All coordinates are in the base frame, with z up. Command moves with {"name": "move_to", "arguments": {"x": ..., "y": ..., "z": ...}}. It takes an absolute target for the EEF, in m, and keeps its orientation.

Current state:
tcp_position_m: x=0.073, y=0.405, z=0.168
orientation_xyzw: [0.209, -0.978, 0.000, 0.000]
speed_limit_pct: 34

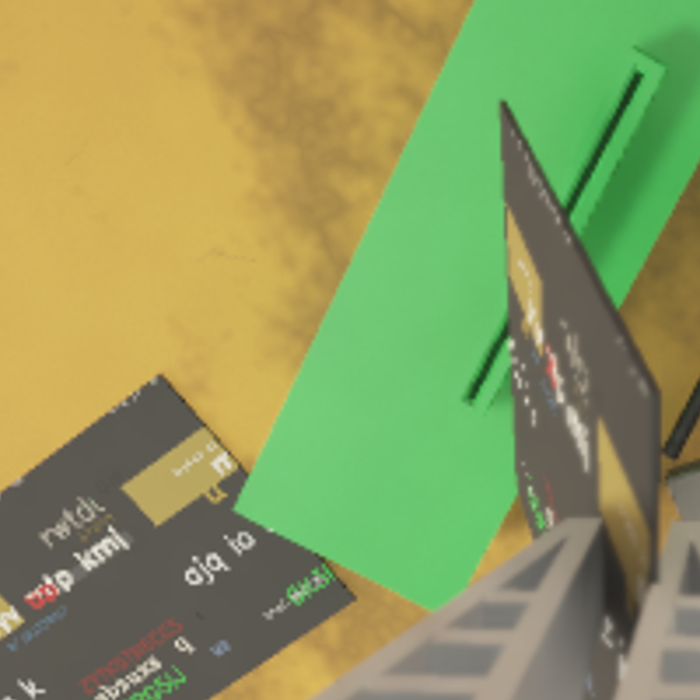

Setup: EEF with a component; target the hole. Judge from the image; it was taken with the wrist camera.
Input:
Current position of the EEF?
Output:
x=0.073, y=0.405, z=0.168
